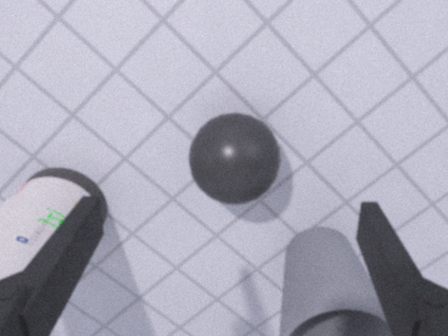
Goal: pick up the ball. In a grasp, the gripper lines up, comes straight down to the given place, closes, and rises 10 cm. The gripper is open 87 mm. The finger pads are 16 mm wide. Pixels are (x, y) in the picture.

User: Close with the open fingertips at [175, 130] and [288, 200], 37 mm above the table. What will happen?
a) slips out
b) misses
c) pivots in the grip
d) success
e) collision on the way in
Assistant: d
